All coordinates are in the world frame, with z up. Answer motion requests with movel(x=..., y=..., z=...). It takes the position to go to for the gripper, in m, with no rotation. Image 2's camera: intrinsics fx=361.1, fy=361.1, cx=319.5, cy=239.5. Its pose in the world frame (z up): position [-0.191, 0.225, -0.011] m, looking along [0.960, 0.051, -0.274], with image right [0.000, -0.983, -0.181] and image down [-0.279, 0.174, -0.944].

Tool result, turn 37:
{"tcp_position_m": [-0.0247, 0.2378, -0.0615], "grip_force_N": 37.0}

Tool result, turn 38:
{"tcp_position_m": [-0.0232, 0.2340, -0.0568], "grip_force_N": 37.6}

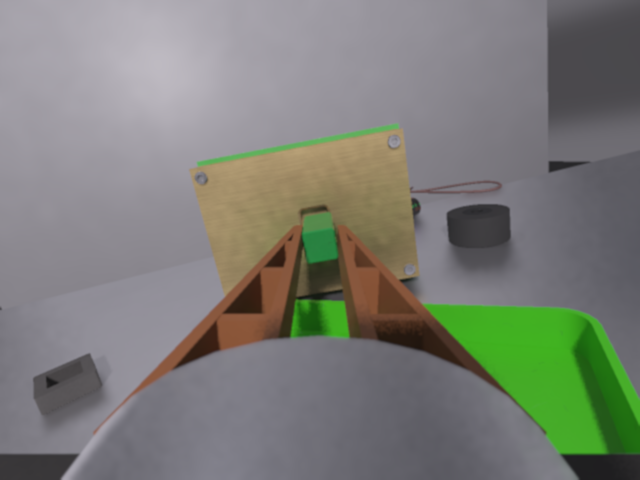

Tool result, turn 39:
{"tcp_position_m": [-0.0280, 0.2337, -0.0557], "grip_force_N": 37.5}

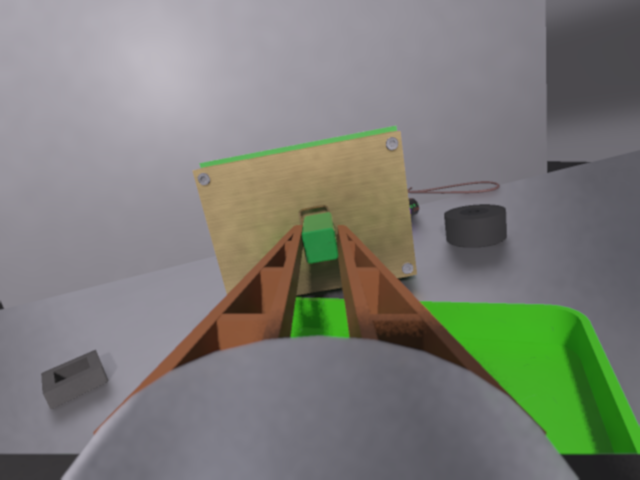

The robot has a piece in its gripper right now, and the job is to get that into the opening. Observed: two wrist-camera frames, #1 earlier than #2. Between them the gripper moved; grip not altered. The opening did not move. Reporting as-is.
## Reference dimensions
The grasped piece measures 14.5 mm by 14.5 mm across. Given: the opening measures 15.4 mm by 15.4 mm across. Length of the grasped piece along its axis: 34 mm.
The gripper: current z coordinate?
-0.0557 m

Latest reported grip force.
37.5 N

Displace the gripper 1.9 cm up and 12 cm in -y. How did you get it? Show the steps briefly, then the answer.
Now at [-0.0280, 0.2337, -0.0557]
Move by [0.0000, -0.1200, 0.0190]
x: -0.0280 + 0.0000 = -0.0280
y: 0.2337 - 0.1200 = 0.1137
z: -0.0557 + 0.0190 = -0.0367
=> movel(x=-0.0280, y=0.1137, z=-0.0367)
